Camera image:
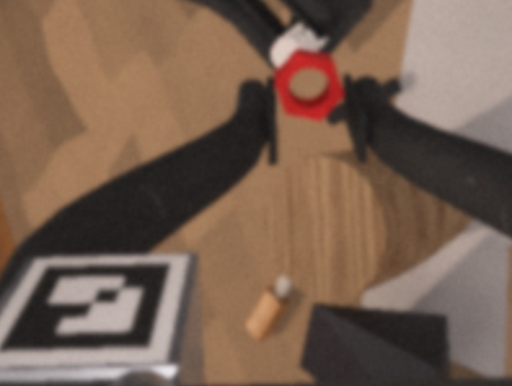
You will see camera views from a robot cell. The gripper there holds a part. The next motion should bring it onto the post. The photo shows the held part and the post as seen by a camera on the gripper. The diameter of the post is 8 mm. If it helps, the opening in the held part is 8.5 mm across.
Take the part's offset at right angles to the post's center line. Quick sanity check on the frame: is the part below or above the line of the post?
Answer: Below

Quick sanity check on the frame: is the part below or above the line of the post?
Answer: Below

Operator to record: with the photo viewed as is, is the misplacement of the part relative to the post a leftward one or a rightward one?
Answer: Rightward

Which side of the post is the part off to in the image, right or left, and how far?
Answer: Right, 5.1 mm

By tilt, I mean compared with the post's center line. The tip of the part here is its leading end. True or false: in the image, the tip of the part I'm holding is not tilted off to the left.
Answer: False
